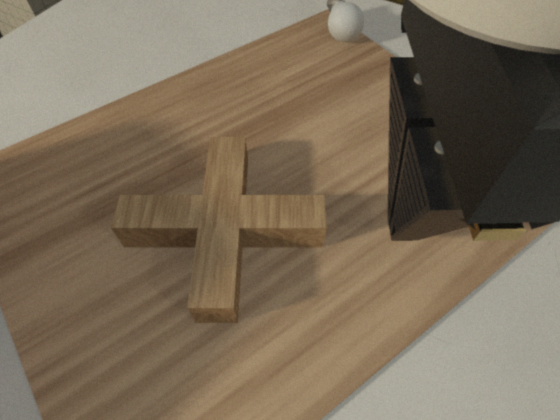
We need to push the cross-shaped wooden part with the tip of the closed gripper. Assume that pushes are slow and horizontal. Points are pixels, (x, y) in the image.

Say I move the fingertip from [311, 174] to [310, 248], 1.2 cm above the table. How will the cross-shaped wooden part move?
It slides, and turns clockwise by about 30° (seen from above).

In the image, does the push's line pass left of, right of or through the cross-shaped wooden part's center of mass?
Right of it

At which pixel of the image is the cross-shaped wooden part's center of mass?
[222, 221]

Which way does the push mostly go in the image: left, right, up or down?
down
